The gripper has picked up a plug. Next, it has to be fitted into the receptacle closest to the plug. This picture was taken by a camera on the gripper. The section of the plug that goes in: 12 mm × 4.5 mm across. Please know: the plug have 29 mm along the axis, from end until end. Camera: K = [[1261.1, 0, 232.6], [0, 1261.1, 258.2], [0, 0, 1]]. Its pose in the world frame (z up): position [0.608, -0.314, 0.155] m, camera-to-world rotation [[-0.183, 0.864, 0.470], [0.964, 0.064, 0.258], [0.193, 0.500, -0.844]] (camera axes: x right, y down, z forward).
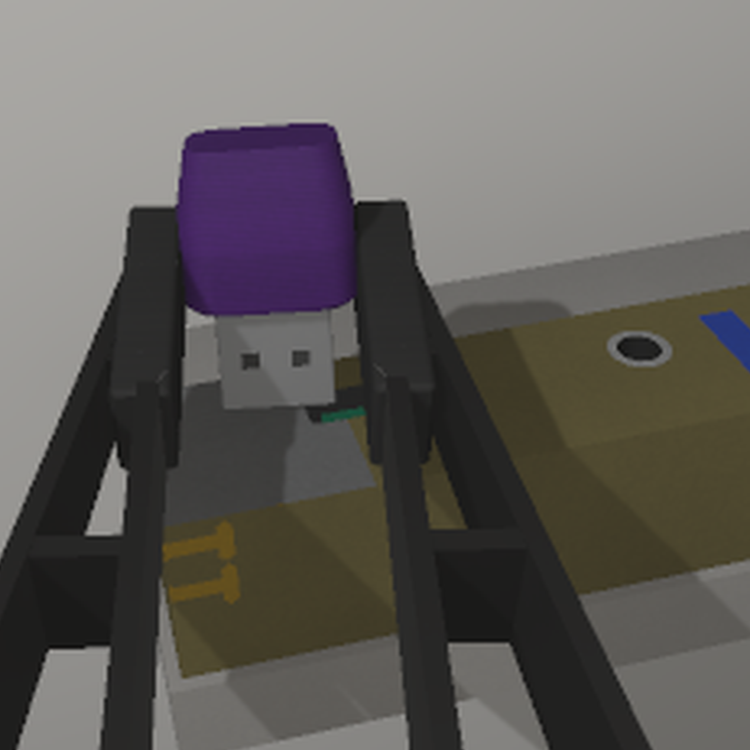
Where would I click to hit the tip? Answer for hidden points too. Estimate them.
(279, 398)
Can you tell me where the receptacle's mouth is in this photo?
(363, 399)
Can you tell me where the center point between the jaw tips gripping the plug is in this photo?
(268, 241)
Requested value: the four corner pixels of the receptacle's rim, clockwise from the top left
(299, 395), (412, 375), (428, 403), (311, 425)
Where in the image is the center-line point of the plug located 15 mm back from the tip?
(269, 269)
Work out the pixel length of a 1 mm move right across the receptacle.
9.3
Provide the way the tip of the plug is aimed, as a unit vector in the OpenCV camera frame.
[0.08, 0.93, 0.35]
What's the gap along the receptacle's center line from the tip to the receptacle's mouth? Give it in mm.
0.6 mm
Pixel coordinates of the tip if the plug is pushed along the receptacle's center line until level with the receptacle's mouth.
(279, 402)
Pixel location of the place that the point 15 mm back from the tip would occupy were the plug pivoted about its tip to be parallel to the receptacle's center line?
(271, 281)
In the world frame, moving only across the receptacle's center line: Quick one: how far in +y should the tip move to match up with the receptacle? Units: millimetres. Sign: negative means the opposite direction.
+8.4
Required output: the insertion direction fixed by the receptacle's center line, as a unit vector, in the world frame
[0.97, 0.26, 0.00]
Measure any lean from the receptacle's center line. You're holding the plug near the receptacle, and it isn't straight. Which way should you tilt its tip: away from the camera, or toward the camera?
away
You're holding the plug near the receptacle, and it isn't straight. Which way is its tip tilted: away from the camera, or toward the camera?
toward
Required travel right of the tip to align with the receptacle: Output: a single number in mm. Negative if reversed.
+9.0
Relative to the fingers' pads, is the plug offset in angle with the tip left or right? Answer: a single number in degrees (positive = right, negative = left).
+3
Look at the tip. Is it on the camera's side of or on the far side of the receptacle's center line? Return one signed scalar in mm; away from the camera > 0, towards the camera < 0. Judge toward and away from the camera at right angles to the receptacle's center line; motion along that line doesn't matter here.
+0.1
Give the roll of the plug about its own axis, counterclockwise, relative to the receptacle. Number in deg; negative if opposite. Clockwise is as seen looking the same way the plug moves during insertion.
-12
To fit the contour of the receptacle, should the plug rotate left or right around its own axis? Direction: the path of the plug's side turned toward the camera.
Right
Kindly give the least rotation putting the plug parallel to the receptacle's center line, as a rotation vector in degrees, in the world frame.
[-3, 10, 2]
